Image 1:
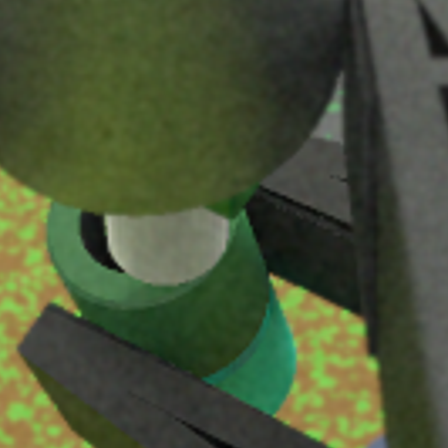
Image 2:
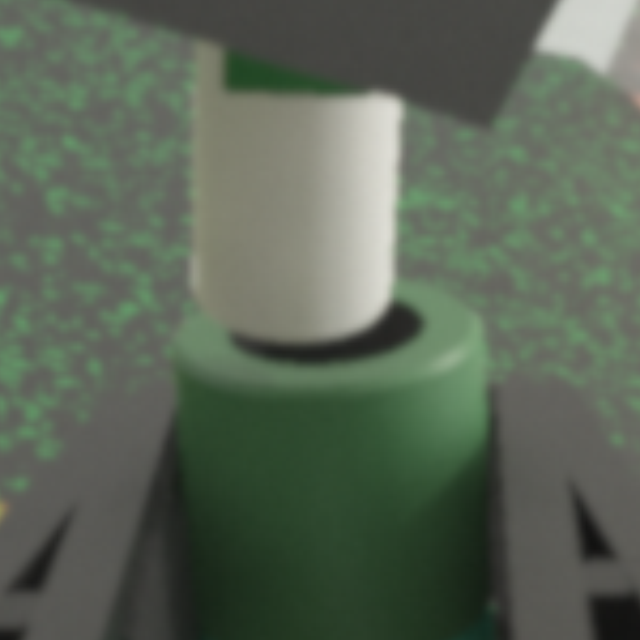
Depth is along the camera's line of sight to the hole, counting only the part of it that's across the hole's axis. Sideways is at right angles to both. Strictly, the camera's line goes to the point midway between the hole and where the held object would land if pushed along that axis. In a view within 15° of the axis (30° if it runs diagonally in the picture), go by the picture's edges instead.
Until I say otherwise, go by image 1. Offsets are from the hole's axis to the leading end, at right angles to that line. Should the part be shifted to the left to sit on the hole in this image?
Yes

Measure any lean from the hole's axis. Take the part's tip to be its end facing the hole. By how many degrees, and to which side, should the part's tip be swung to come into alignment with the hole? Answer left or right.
9 degrees, right

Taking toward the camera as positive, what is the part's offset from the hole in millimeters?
4 mm

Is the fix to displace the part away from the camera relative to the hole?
Yes
